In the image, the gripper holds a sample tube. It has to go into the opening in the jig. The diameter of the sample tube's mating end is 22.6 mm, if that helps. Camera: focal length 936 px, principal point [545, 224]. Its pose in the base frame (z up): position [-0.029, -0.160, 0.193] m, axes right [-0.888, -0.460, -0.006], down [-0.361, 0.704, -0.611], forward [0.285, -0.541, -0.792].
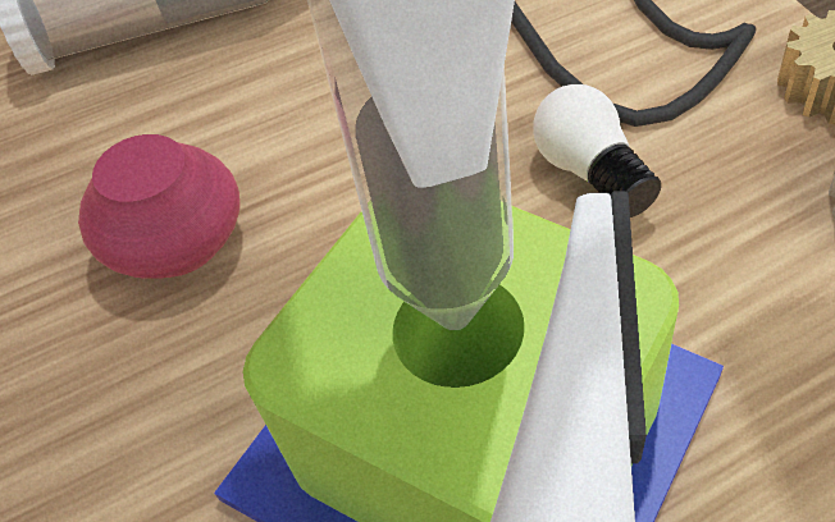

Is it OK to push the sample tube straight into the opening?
Yes. It's lined up and straight, so guide it straight in.
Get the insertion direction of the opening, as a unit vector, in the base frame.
[0.00, 0.00, -1.00]
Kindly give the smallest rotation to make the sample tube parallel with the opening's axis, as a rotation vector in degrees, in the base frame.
[0, 0, 0]
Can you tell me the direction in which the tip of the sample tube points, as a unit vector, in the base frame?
[0.00, 0.00, -1.00]
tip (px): [455, 316]
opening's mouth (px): [458, 328]
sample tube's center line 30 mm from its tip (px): [439, 213]
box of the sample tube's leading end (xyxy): [439, 303, 470, 330]
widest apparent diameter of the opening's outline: 133 px
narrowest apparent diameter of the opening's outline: 112 px
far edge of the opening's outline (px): [450, 275]
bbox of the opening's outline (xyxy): [392, 274, 524, 387]
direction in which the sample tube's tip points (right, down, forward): [0.01, 0.61, 0.79]
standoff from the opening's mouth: 3 mm
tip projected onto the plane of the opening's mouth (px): [456, 326]
